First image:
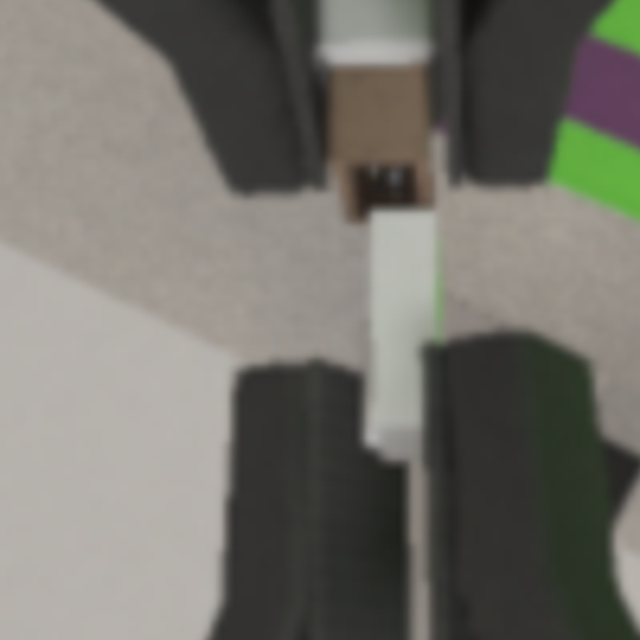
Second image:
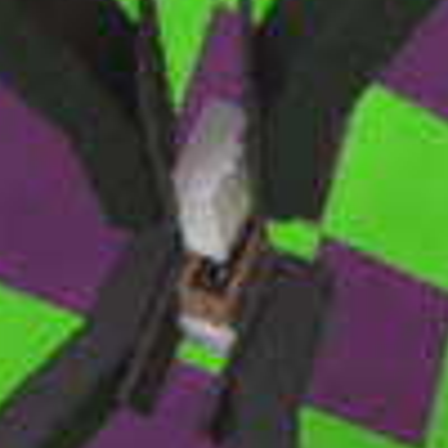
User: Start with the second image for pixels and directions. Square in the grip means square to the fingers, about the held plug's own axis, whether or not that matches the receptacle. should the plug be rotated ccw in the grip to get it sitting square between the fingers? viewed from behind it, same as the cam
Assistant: yes
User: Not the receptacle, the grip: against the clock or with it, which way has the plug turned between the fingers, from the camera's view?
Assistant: with
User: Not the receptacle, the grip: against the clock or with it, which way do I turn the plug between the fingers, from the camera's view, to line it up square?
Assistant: against
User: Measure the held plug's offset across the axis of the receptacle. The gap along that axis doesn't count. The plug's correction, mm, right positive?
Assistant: -1 mm
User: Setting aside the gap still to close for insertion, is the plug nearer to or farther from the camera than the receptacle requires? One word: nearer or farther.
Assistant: farther
